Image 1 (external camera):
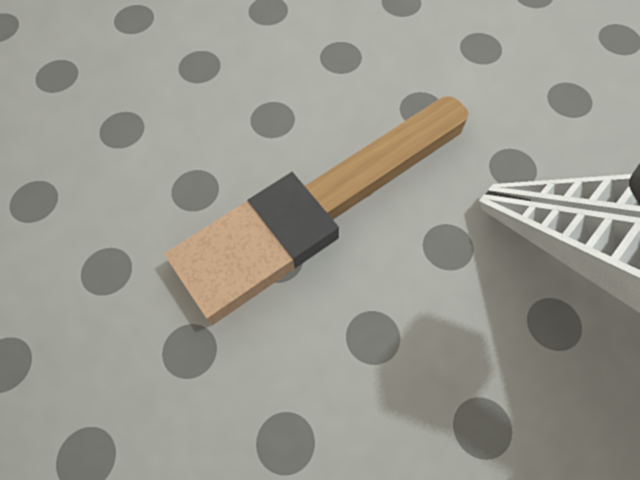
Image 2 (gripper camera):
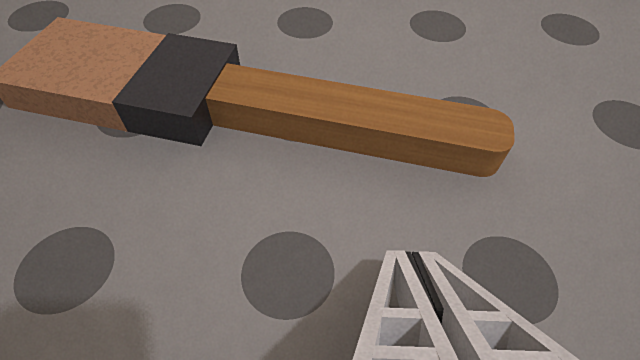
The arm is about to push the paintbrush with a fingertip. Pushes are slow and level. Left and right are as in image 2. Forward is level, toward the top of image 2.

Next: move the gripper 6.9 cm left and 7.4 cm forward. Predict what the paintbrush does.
It slides along with almost no turn.

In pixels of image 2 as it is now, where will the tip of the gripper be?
[185, 65]
